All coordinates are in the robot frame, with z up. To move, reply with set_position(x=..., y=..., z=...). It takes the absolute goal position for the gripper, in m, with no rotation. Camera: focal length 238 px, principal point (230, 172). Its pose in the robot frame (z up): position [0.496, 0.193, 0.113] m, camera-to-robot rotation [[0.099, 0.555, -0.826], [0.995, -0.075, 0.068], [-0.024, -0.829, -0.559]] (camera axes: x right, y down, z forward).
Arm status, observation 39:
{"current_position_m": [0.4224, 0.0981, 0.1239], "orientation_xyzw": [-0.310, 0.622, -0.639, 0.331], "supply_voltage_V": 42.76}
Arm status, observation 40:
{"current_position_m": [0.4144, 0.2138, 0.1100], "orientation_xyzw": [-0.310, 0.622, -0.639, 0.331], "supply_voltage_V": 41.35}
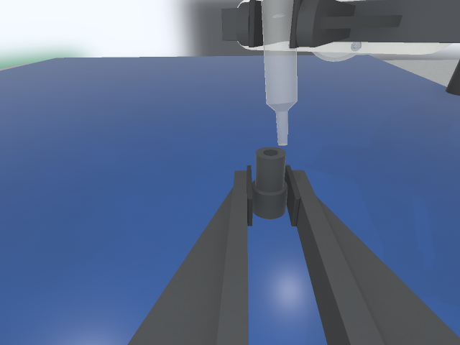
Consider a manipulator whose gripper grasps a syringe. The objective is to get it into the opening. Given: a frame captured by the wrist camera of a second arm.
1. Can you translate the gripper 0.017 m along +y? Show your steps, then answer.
Now at [0.4144, 0.2138, 0.1100]
Move by [0.0000, 0.0170, 0.0000]
x: 0.4144 + 0.0000 = 0.4144
y: 0.2138 + 0.0170 = 0.2308
z: 0.1100 + 0.0000 = 0.1100
So: set_position(x=0.4144, y=0.2308, z=0.1100)
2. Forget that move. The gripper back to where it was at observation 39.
set_position(x=0.4224, y=0.0981, z=0.1239)
